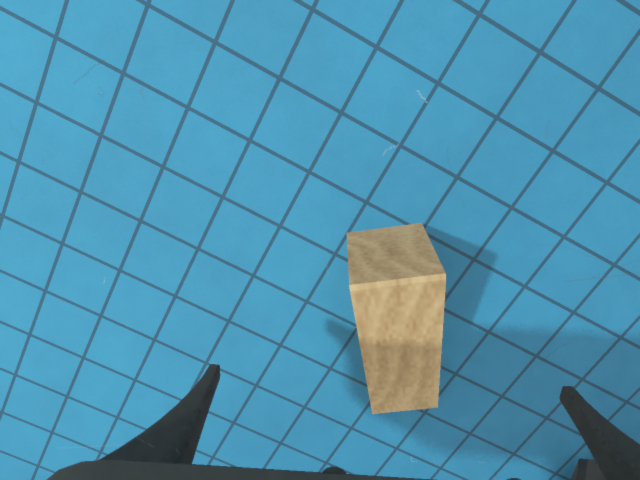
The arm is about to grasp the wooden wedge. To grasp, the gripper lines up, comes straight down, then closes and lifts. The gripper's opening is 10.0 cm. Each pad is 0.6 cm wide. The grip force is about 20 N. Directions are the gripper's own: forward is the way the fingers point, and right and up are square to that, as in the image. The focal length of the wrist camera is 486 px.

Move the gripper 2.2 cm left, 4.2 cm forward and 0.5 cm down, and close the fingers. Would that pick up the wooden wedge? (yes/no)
yes

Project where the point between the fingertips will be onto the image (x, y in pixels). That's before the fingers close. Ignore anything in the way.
[319, 316]

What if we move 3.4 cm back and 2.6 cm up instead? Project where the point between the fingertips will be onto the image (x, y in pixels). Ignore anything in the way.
[419, 384]

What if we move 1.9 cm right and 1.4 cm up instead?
[461, 344]

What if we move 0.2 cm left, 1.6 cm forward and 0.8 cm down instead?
[375, 368]

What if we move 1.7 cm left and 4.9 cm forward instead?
[333, 297]

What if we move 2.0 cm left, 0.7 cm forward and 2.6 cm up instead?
[327, 287]

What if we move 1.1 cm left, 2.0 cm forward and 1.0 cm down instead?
[347, 365]

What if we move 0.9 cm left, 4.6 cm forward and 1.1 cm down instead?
[351, 327]
